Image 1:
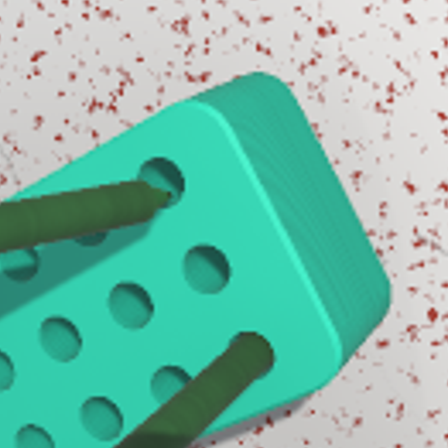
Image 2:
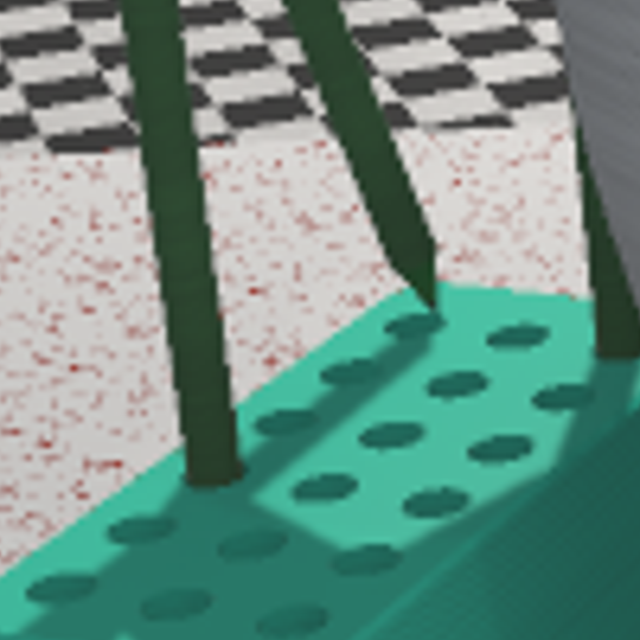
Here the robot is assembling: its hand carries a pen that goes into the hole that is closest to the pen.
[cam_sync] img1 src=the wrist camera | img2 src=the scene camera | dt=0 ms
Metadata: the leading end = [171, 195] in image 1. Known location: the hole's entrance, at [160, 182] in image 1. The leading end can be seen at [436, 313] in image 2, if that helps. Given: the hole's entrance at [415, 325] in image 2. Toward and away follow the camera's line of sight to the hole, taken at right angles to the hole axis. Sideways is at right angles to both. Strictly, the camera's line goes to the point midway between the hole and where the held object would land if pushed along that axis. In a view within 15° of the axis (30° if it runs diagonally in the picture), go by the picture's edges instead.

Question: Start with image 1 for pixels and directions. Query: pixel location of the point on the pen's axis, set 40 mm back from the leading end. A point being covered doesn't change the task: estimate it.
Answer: [8, 226]
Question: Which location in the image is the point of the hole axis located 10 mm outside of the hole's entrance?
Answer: [135, 195]
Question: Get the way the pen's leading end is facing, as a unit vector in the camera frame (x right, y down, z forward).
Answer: [0.74, -0.14, 0.66]
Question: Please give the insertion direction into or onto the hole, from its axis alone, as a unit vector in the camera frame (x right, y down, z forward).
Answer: [0.56, -0.24, 0.79]
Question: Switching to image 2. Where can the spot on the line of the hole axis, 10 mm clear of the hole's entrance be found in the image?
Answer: [407, 260]
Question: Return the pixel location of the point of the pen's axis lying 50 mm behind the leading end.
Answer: [310, 2]
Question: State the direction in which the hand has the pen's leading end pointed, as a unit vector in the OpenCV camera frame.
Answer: [0.26, 0.88, 0.39]
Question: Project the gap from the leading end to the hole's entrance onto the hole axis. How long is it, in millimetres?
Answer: 1.5 mm
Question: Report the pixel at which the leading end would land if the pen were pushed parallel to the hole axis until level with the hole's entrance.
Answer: [437, 323]
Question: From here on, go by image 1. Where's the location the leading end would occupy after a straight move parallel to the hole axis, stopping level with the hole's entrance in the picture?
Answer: [175, 193]
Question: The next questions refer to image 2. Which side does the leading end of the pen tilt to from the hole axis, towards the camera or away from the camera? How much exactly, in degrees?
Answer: Away, 1°
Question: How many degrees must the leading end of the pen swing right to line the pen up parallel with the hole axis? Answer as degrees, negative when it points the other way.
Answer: -14
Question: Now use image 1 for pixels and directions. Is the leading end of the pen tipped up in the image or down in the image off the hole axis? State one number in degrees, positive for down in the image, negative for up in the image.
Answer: 11
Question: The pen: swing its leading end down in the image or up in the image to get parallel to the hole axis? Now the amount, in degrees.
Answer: Up, 11°
